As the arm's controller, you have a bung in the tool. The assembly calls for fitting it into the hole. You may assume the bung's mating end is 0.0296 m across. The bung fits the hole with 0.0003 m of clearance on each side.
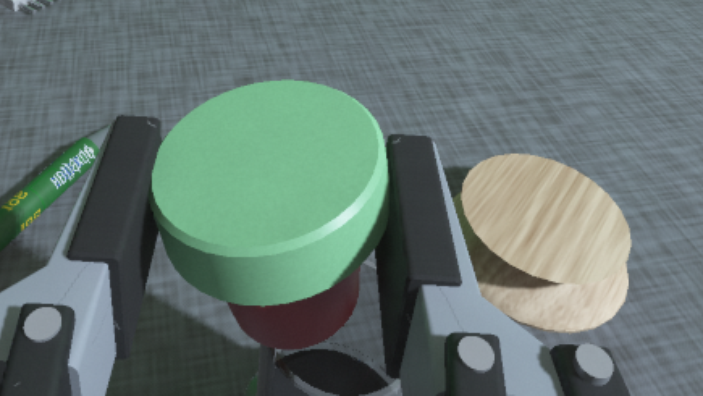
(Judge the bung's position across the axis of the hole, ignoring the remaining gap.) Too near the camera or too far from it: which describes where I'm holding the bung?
Too near the camera.
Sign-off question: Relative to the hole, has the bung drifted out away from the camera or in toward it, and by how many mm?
In toward the camera, 3 mm
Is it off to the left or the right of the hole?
left
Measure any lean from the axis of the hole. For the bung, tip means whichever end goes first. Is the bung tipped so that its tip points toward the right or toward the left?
Its tip points toward the right.
